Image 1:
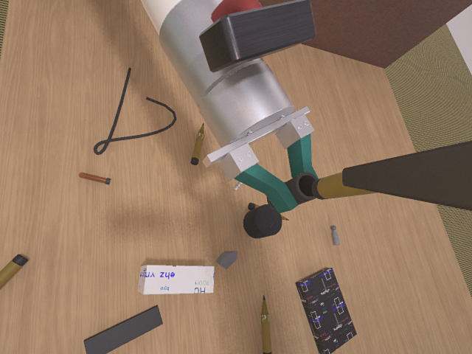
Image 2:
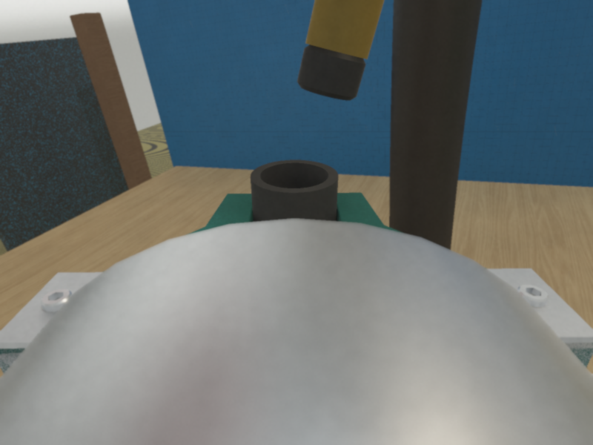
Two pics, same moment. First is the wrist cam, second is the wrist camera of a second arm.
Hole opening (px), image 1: (308, 185)
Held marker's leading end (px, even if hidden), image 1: (320, 189)
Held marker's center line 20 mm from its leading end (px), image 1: (337, 185)
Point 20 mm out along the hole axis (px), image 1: (325, 177)
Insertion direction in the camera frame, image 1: [-0.32, 0.30, 0.90]
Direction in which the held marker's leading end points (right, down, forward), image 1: [-0.16, 0.15, 0.98]
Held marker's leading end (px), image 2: (325, 93)
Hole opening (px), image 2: (294, 174)
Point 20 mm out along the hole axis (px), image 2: (293, 88)
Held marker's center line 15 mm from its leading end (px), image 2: (344, 21)
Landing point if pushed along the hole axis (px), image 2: (323, 167)
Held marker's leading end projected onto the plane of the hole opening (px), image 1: (305, 195)
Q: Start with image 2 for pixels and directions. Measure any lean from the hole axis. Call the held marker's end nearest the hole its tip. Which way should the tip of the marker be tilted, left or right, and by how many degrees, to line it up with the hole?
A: Right, 13 degrees
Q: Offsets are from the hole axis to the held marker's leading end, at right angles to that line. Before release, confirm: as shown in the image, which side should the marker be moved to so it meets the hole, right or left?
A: Left
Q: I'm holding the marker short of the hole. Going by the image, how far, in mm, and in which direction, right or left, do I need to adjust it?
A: 7 mm, left
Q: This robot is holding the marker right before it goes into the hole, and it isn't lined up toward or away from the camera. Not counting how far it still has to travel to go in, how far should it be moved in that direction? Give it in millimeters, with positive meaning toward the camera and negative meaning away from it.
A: +5 mm
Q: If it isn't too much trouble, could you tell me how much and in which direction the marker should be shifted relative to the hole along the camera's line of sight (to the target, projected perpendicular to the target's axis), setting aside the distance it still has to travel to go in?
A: 5 mm toward the camera
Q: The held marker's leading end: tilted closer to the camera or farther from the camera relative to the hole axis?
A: Closer
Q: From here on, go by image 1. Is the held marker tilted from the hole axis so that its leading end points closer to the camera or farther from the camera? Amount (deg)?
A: Farther, 13°
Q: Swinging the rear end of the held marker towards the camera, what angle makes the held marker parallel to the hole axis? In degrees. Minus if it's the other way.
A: -13
